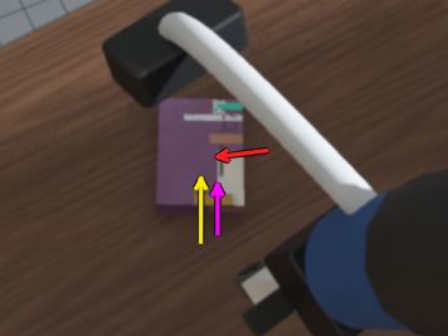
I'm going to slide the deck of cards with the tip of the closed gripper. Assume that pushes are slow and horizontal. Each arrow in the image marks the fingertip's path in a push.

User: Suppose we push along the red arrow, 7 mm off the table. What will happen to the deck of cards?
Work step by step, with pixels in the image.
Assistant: The push goes from [267, 150] to [217, 156].
In the image, it goes mostly left.
The center of mass is at [200, 155].
The push's line passes through the center of mass.
Pushing left, through the center of mass, slides it with almost no turn.
Answer: It slides along with almost no turn.
